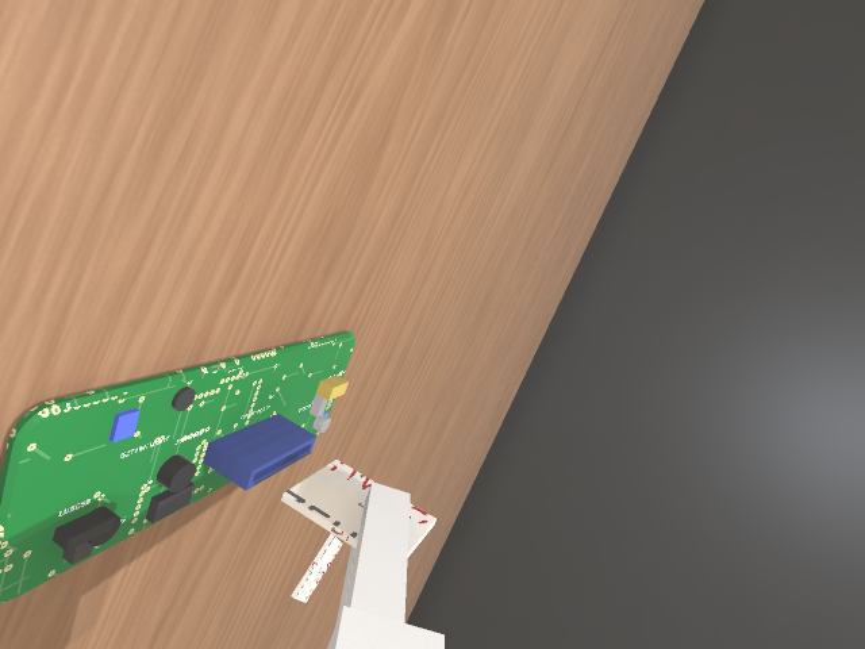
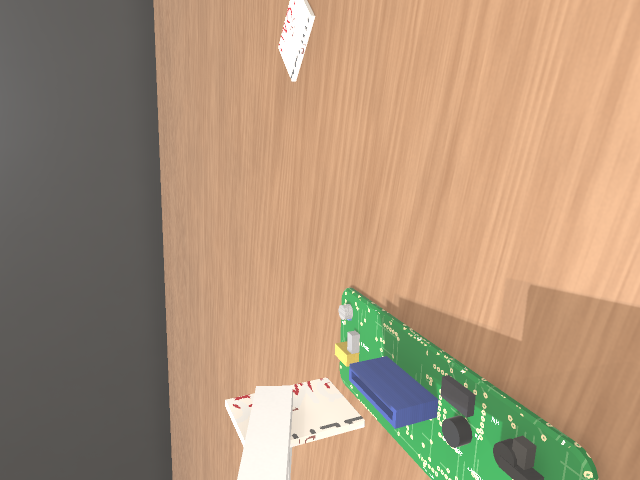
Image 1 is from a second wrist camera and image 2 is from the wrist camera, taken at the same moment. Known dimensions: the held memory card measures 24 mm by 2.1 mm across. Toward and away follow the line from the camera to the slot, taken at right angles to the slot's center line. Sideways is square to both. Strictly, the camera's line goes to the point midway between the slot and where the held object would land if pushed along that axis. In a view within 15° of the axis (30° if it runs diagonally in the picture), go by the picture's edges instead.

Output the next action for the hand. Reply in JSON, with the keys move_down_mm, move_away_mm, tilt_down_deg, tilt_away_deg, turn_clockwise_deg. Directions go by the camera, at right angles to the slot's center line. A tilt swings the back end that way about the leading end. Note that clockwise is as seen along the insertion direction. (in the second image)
{"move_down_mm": -0.1, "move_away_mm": 0.1, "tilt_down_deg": 0, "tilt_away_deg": 0, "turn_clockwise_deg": 0}
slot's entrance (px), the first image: (284, 461)
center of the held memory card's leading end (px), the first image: (310, 477)
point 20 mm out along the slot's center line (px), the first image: (347, 500)
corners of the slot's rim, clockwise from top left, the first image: (255, 473), (312, 442), (309, 450), (252, 482)
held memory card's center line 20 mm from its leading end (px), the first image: (375, 518)
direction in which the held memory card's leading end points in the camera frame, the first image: [-0.86, -0.42, 0.29]
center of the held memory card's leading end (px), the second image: (344, 400)
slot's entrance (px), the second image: (370, 393)
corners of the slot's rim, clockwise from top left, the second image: (351, 370), (392, 412), (392, 420), (351, 377)
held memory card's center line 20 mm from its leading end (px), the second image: (279, 416)
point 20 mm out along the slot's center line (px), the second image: (307, 408)
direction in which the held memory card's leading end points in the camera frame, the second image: [0.91, -0.09, 0.40]
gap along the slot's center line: 8.5 mm
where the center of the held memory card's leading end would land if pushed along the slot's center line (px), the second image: (370, 394)
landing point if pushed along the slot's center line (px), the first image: (284, 461)
